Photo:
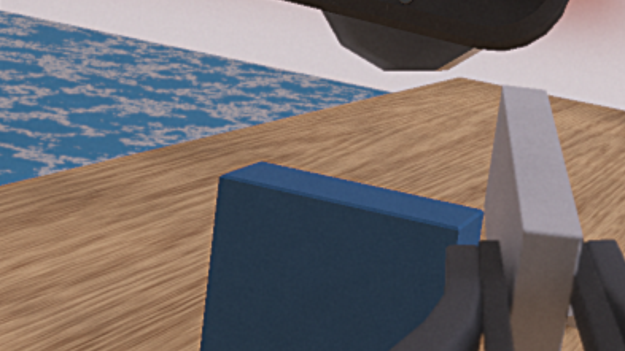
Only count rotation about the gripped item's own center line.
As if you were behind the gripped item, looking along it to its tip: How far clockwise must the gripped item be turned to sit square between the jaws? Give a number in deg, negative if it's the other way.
-10
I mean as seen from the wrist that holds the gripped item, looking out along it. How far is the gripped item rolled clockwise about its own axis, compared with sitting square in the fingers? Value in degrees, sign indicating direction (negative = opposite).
10
